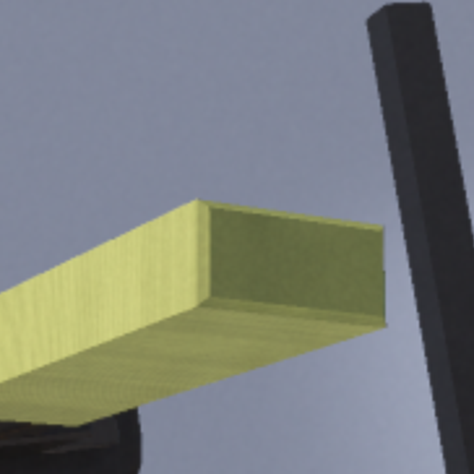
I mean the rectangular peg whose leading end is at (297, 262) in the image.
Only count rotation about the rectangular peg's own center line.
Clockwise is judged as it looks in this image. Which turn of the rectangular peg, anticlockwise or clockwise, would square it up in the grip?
anticlockwise
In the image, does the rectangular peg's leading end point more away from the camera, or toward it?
toward
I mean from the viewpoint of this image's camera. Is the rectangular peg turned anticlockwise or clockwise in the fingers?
clockwise
